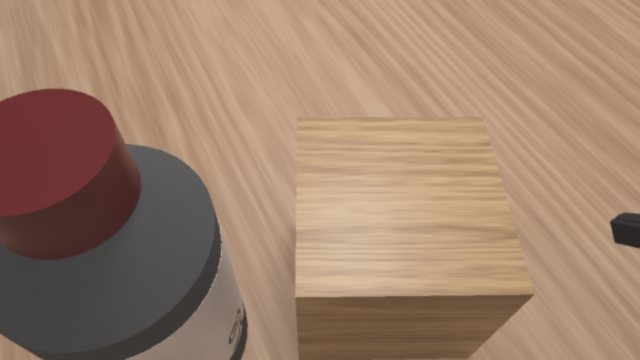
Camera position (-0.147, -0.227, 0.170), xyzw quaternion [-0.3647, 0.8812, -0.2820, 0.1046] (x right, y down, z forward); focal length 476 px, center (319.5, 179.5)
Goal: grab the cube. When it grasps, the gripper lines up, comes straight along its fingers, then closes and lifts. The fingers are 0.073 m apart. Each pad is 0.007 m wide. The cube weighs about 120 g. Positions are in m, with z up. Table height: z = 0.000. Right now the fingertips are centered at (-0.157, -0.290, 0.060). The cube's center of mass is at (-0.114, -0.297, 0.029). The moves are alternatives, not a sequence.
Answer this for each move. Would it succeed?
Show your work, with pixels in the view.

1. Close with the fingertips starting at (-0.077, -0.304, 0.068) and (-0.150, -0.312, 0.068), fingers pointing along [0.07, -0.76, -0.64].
Open fingertips: (328, 90) and (559, 226)
Their height above the table: 0.068 m
Way in: clear.
Between the pads: nothing. They close 0.009 m to the side of it.
Answer: No

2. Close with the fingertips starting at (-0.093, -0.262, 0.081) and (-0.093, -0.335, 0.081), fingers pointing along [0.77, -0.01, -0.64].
Open fingertips: (250, 174) and (443, 34)
Their height above the table: 0.081 m
Way in: clear.
Between the pads: nothing. They close 0.025 m to the side of it.
Answer: No
